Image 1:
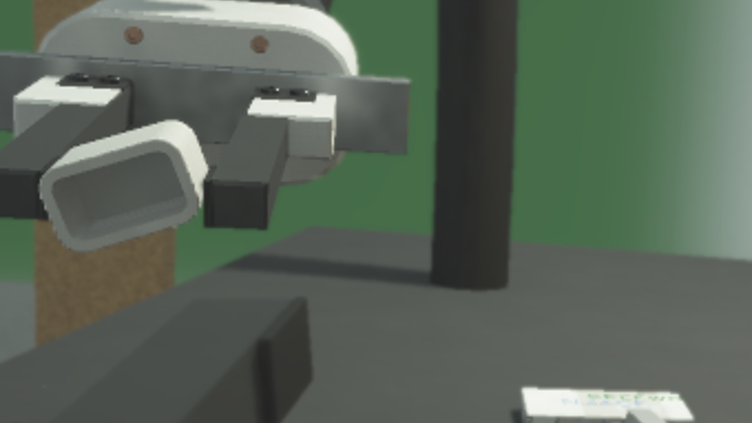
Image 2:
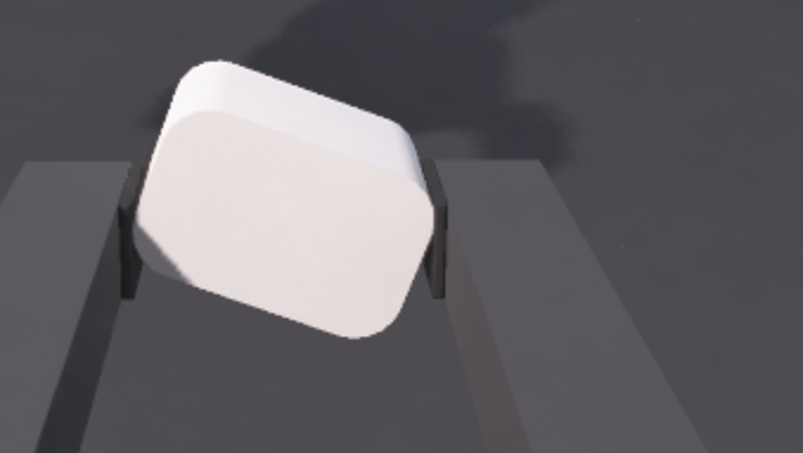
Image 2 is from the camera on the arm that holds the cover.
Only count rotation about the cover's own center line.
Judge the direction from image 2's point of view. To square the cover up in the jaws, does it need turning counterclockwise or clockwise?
Counterclockwise
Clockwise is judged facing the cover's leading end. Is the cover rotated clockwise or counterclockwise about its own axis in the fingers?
Counterclockwise
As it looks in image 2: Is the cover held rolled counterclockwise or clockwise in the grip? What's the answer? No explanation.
Clockwise
